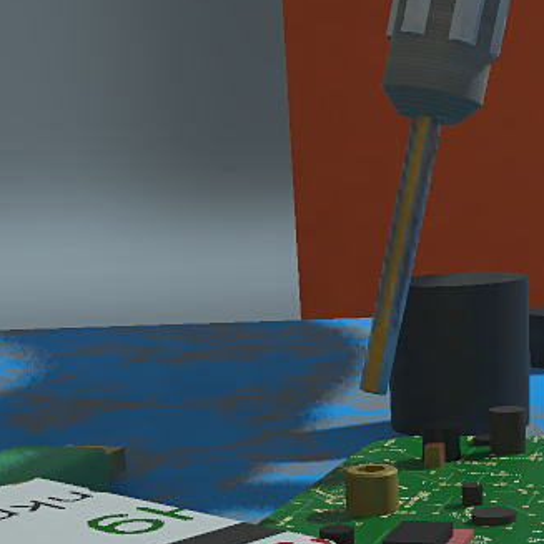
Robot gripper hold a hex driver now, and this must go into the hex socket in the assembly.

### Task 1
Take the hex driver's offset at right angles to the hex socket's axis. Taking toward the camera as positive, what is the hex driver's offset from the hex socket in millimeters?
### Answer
-5.4 mm

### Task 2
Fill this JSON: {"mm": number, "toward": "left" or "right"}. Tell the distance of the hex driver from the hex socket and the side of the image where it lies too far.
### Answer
{"mm": 0.8, "toward": "right"}

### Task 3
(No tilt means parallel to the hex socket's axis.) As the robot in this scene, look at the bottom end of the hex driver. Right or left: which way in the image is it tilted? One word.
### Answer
left

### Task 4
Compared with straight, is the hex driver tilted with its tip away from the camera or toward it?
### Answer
It's tilted with its tip toward the camera.

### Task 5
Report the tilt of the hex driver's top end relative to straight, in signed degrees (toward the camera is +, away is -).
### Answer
-5°

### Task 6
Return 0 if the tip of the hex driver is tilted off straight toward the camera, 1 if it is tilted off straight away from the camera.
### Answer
0
